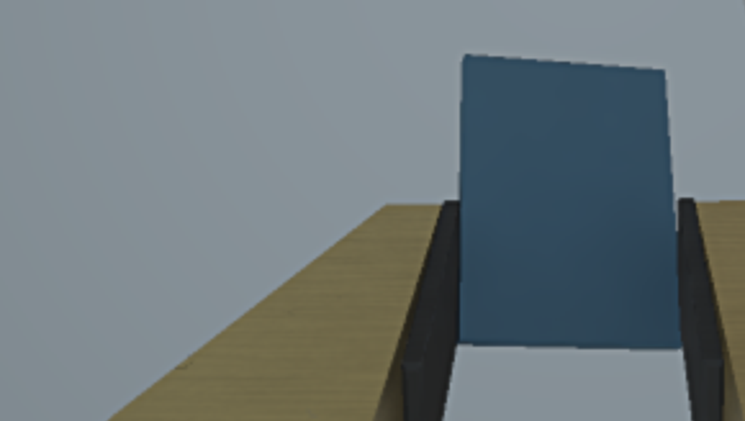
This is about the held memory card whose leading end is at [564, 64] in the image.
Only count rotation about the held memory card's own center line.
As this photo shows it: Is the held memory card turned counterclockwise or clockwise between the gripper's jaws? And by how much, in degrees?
15 degrees clockwise
